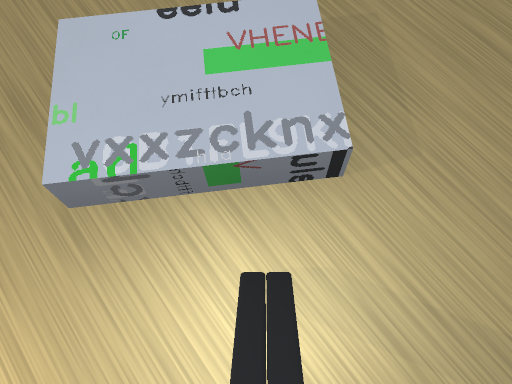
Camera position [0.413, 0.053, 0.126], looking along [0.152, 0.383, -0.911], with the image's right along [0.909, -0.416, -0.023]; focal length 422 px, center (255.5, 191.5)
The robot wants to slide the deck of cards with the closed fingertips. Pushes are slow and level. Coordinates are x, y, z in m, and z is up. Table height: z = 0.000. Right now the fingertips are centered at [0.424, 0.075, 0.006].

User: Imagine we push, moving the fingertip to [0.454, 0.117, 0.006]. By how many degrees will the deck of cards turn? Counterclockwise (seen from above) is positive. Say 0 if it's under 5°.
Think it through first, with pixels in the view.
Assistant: The push goes from [265, 285] to [296, 134].
In the view, it goes mostly up.
The center of mass is at [197, 95]. Projected to the push's height, it's at [198, 101].
The push's line passes right of the center of mass.
Pushing up, right of the center of mass, turns it counterclockwise.
Answer: 17

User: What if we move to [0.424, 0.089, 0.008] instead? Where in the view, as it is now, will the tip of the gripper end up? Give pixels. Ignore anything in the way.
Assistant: [248, 242]

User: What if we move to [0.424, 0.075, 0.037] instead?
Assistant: [265, 255]
